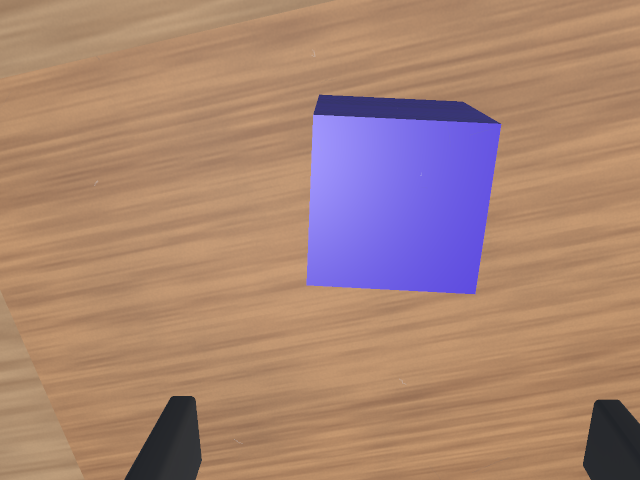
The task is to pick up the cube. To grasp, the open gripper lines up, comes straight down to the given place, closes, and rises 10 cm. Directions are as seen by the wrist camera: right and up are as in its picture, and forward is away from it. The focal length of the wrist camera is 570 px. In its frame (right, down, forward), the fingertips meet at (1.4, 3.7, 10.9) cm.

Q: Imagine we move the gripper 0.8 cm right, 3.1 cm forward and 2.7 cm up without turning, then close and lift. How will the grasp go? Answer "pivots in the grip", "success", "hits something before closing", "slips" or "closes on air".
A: closes on air

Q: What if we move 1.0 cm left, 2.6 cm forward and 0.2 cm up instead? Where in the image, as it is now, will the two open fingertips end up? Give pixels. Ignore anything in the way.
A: (178, 387) and (491, 389)
